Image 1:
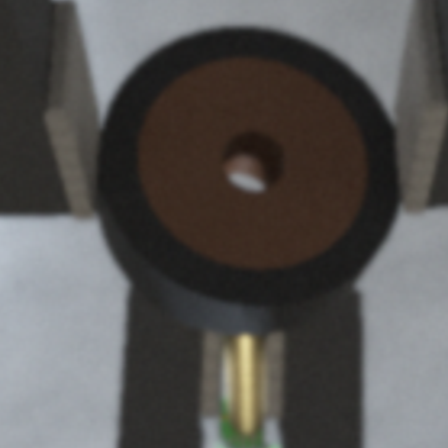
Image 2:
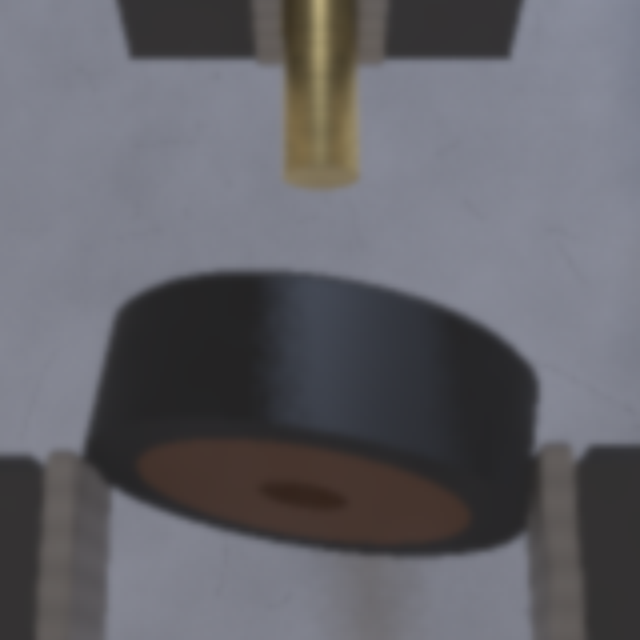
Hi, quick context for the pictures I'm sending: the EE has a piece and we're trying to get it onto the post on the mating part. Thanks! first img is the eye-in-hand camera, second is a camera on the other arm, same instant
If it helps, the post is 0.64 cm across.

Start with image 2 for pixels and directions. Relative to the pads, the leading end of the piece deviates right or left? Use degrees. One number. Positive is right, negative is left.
+9
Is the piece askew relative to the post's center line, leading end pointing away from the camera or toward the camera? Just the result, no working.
Away
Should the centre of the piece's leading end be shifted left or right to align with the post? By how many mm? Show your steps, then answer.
Leading end at [325, 357], post at [321, 177]
Gap along the axis ≈ 15.2 mm
Pushed straight on, it lands at [324, 173]
Its miss has a component of 2.9 px right
Scale that way ≈ 12.2 px/mm
Offset = 2.9 / 12.2 = 0.2 mm
Final answer: 0.2 mm left
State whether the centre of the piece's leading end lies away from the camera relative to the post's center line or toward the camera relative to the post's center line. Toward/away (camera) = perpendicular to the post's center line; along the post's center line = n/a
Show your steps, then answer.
Image 2: leading end at [325, 357], post at [321, 177]
Image 1: leading end at [239, 201], post at [243, 258]
Let g be the gap along the axis, d the offset away from image 2's camera, and s the offset to the right in image 2
s ≈ 0.2 mm
In image 2 it looks 14.0 mm out along the axis: 0.95 g + 0.32 d = 14.0
In image 1 it looks 6.7 mm out along the axis: 0.51 g + 0.86 d + 0.04 s = 6.7
Solving: g = 15.1 mm, d = -1.2 mm
Final answer: Toward
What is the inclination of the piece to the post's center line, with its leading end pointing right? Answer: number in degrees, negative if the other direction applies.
+9
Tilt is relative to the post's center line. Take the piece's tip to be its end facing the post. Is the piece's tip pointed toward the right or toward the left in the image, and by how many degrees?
Toward the right, 9°
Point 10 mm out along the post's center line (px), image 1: [242, 216]
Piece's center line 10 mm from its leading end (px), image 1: [252, 164]
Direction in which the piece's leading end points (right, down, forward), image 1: [-0.16, 0.33, 0.93]
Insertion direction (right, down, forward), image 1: [0.00, 0.48, 0.88]
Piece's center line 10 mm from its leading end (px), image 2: [305, 481]
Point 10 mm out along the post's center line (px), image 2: [322, 296]
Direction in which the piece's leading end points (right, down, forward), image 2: [0.15, -0.88, 0.45]
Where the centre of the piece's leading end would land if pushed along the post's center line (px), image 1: [241, 267]
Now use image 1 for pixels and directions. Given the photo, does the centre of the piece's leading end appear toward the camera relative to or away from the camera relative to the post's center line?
Toward
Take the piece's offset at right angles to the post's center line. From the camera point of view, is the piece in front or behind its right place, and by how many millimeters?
In front, 1.3 mm
